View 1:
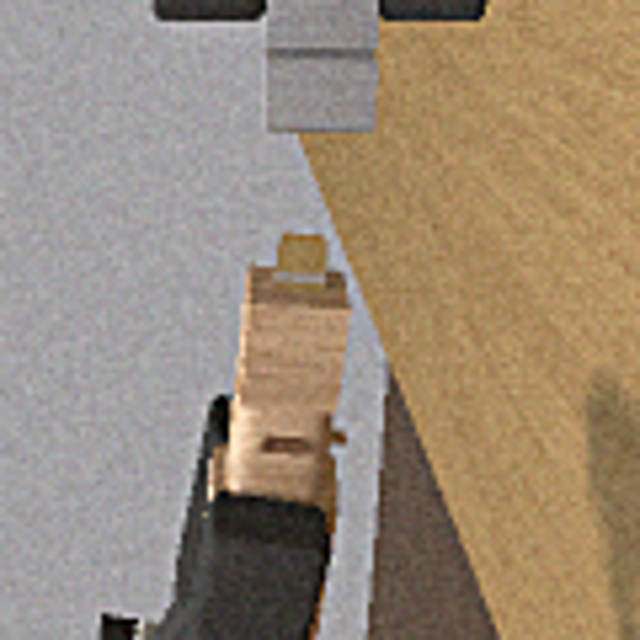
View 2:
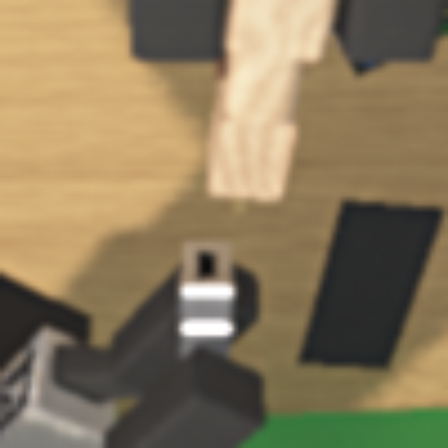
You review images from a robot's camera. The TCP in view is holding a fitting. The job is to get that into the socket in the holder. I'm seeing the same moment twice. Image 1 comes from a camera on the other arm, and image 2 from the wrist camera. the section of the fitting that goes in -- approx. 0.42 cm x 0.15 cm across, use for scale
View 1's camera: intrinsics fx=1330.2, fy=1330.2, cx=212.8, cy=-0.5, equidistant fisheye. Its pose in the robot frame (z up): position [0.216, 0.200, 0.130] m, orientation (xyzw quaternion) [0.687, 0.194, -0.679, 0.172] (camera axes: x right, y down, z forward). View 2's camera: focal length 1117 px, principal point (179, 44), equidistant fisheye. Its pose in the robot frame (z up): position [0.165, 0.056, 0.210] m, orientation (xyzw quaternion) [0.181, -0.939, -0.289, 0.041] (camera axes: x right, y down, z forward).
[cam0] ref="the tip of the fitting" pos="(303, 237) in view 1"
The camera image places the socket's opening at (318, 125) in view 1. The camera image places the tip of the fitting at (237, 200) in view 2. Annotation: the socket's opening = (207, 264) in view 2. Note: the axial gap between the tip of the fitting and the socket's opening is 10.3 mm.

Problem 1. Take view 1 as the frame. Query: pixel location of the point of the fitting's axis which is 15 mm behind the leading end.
(285, 391)
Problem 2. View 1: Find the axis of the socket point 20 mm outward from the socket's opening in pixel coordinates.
(313, 360)
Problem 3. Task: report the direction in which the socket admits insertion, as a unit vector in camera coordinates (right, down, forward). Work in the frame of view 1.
[0.00, -0.99, -0.15]
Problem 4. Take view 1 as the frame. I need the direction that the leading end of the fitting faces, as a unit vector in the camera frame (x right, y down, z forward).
[0.08, -0.96, -0.25]
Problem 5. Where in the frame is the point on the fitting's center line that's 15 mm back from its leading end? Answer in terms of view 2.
(258, 93)
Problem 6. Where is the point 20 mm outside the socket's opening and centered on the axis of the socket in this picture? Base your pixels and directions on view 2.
(209, 123)
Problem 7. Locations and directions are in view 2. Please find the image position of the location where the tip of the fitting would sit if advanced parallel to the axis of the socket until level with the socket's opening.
(234, 269)
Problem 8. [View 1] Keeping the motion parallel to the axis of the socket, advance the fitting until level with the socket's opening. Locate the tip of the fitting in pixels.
(305, 116)
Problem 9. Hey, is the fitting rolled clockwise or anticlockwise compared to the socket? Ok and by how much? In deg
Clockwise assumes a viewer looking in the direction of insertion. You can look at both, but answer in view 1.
Hard to tell from this view: somewhere between 8° clockwise and 21° anticlockwise. I'd look again from closer, or from another side.
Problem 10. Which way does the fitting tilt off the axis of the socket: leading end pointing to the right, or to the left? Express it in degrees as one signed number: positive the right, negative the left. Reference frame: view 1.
5
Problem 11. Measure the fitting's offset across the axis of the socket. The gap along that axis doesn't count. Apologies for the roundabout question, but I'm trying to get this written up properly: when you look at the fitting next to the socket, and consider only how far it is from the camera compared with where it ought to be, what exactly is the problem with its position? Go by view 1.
It's too far from the camera
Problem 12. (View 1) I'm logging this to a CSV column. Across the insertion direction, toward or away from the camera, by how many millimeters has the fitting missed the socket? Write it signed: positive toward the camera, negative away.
-3
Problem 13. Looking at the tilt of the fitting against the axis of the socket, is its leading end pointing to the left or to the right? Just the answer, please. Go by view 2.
left
